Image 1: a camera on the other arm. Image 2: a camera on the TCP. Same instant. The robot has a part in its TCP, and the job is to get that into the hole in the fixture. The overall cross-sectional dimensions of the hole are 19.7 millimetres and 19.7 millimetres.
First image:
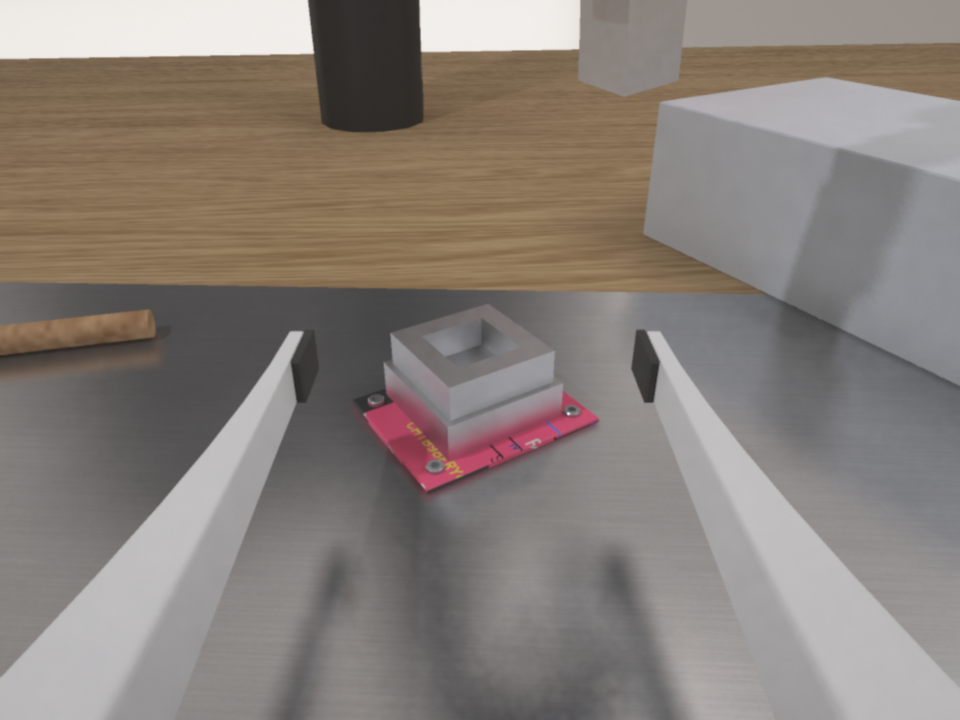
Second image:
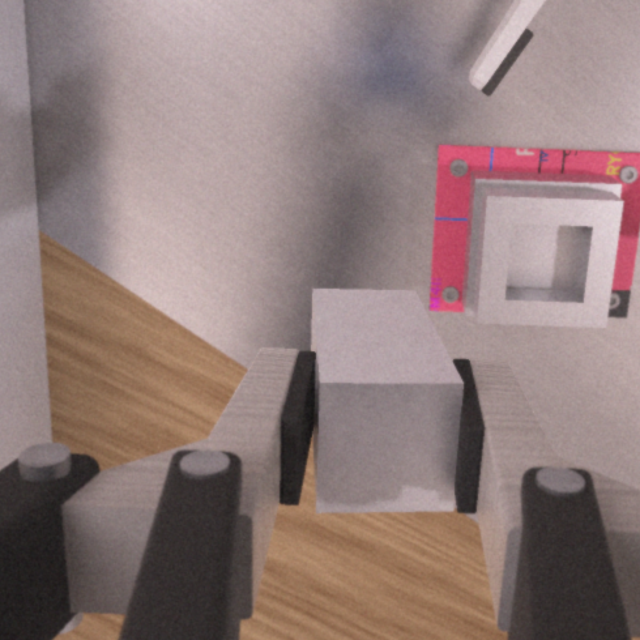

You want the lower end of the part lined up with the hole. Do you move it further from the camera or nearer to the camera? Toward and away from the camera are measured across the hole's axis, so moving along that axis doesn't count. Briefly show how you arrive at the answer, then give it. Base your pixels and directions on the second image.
The second image: tip at (362, 338), hole at (548, 263)
The first image: tip at (627, 80), hole at (470, 341)
Let g be the gap along the axis, d the offset away from the second image's camera, and s the offset to the right in the second image
s ≈ -39.9 mm
In the second image it looks -5.0 mm out along the axis: 0.35 g + 0.9 d + 0.26 s = -5.0
In the first image it looks 64.5 mm out along the axis: 0.86 g + 0.33 d - 0.39 s = 64.5
Solving: g = 64.2 mm, d = -19.0 mm
Final answer: Further
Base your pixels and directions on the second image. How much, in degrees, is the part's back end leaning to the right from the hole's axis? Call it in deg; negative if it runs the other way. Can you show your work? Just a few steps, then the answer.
Tip at (362, 338)
30 mm back along its center line: (379, 410)
If it were straight, that would be at (354, 422)
The difference has a component of 27.3 px to the right
At about 7.28 px/mm, that's 27.3 / 7.28 = 3.8 mm
Its back end leans asin(3.8 / 30) = 7° that way, so its tip points to the left
Final answer: 7
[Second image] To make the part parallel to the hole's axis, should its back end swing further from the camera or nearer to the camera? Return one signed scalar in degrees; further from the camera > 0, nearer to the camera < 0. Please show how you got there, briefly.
Tip at (362, 338)
30 mm back along its center line: (379, 410)
If it were straight, that would be at (354, 422)
The difference has a component of 5.1 px nearer to the camera
At about 6.66 px/mm, that's 5.1 / 6.66 = 0.8 mm
Its back end leans asin(0.8 / 30) = 2° that way, so its tip points further from the camera
Final answer: 2
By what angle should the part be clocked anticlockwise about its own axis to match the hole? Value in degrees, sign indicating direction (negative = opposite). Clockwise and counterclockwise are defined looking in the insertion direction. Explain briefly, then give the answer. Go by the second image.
Across its tip, its midline runs from (311, 337) to (412, 338)
Matched to the hole, that would run from (311, 338) to (412, 338)
So it's rolled about 1° clockwise
Final answer: 1
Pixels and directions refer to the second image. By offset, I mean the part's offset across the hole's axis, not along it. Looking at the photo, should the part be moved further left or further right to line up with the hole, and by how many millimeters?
Further right, 39.9 mm
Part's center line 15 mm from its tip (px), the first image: (631, 14)
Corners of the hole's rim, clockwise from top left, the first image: (421, 336), (481, 317), (520, 347), (458, 368)
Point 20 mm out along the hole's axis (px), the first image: (469, 275)
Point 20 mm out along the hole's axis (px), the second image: (564, 290)
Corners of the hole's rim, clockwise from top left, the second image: (511, 223), (593, 226), (583, 302), (504, 300)
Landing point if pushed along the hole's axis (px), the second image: (371, 237)
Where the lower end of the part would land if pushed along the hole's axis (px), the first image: (604, 308)
